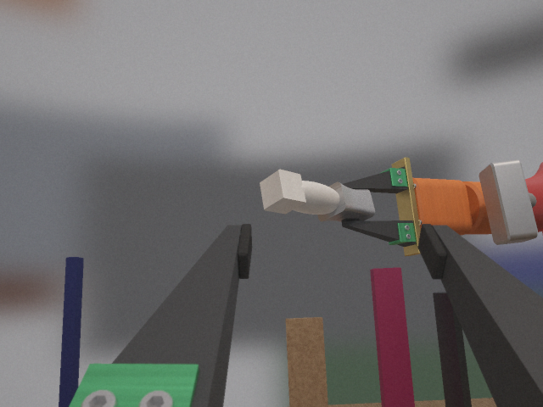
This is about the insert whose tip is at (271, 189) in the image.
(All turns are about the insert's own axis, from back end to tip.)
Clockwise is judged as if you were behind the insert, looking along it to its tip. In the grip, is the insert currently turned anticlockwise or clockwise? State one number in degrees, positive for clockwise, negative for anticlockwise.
10

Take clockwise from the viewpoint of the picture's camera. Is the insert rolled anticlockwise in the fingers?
Yes
